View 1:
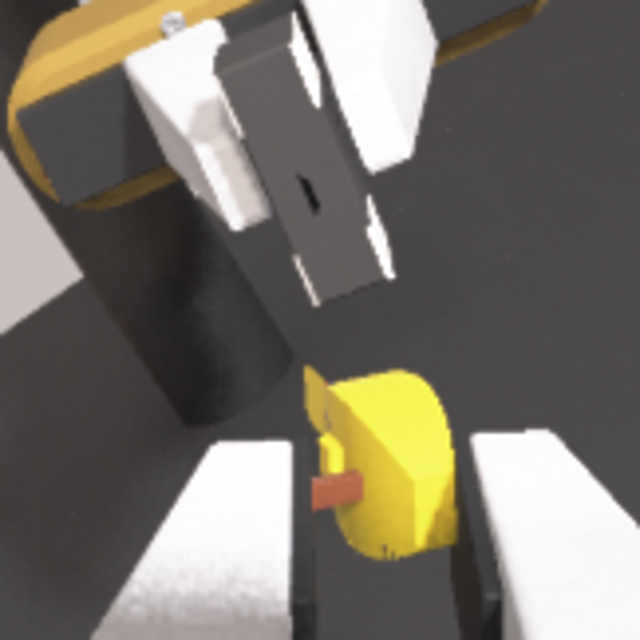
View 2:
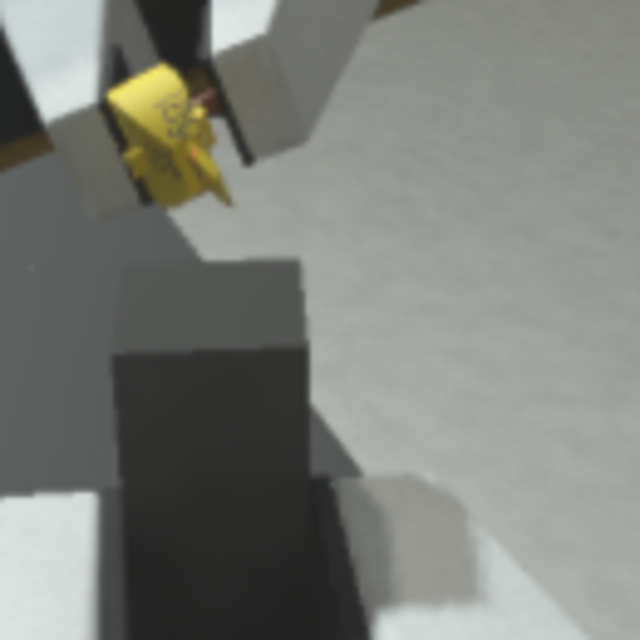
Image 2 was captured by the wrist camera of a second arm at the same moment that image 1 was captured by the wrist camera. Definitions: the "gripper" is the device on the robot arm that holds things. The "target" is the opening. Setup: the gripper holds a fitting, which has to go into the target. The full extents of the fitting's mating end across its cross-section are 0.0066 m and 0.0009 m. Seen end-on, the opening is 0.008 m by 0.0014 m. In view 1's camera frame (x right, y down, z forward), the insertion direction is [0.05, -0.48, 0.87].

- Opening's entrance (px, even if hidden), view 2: (224, 519)
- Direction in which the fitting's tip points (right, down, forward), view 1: [-0.27, -0.33, 0.91]
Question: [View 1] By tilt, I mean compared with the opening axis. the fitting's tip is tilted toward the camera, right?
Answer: no
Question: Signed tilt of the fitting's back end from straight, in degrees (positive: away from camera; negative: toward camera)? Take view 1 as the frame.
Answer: -8°
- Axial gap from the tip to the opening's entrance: 65.5 mm
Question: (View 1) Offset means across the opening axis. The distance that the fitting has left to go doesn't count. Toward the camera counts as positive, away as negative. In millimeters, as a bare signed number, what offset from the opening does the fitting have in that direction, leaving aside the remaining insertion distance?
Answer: 3.6
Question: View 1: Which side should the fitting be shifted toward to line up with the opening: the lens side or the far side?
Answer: the far side
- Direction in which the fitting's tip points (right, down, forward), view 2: [0.26, 0.44, -0.86]
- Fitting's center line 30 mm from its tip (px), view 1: (427, 503)
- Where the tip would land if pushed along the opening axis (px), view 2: (222, 477)
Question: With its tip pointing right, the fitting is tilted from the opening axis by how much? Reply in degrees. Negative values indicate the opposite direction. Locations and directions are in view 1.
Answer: -19
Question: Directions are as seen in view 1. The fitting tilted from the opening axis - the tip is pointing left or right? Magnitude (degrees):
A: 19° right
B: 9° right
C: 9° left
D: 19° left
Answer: D
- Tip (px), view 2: (225, 191)
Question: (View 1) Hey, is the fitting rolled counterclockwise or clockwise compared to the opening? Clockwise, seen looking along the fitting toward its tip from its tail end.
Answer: Clockwise
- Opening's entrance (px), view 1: (310, 194)
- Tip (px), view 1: (308, 388)
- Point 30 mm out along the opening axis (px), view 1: (314, 278)
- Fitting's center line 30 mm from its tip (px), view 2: (141, 117)
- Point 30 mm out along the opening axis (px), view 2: (225, 357)
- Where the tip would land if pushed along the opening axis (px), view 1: (300, 171)
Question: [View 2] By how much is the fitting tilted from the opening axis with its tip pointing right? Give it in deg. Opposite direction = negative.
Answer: +21
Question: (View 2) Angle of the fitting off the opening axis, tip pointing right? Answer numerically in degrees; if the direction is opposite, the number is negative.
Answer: +21
